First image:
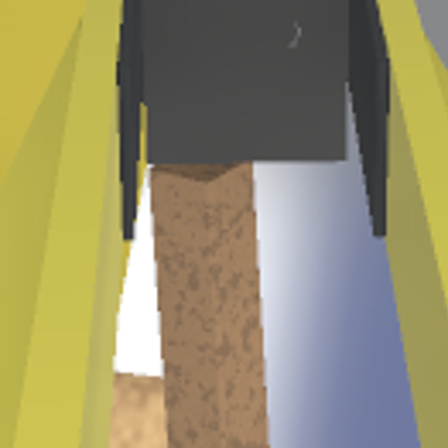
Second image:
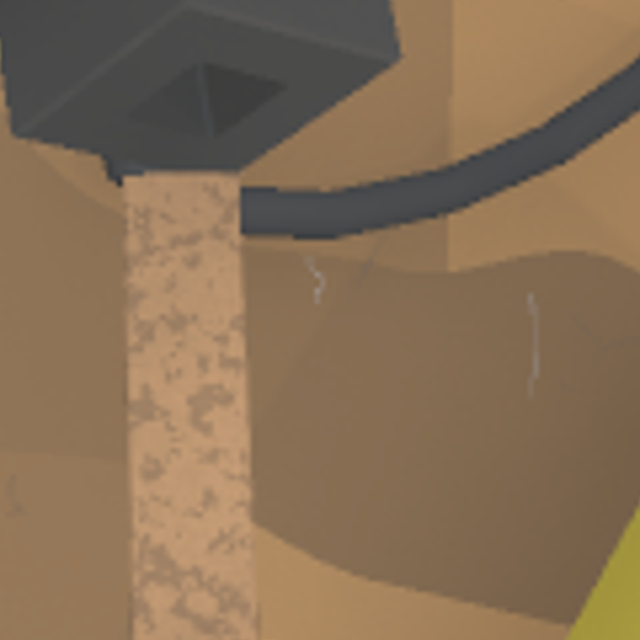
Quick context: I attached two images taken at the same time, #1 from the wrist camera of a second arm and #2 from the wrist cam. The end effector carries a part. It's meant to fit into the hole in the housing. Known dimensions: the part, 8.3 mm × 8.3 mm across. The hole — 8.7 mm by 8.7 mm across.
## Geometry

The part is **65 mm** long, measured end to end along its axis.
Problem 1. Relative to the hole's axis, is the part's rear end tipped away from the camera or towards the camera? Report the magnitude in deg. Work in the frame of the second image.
10° towards

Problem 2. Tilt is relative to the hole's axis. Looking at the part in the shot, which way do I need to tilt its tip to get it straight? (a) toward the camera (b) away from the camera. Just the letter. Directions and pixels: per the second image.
a

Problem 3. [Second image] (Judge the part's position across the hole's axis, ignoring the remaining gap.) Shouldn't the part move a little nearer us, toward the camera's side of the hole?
Yes

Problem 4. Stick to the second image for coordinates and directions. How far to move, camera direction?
3.4 mm toward the camera.
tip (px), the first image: (200, 163)
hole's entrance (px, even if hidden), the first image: (243, 113)
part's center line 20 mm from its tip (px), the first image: (211, 336)
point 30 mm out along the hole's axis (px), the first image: (245, 344)
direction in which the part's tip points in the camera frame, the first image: [-0.06, -0.98, -0.19]
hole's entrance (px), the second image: (206, 101)
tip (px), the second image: (180, 207)
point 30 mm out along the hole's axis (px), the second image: (275, 493)
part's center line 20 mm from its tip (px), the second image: (187, 449)
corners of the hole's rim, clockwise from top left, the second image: (122, 118), (198, 60), (291, 84), (214, 139)
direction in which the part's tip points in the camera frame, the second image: [-0.02, -0.91, 0.42]
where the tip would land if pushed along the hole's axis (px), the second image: (166, 131)
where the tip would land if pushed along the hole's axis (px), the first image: (199, 113)
